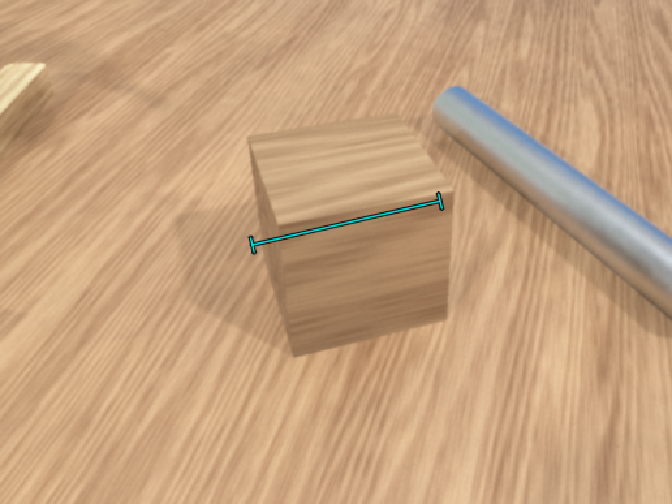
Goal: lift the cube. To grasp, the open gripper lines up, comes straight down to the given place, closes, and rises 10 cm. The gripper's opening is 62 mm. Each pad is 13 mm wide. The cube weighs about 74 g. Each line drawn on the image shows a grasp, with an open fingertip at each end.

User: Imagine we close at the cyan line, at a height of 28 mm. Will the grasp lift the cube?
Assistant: Yes
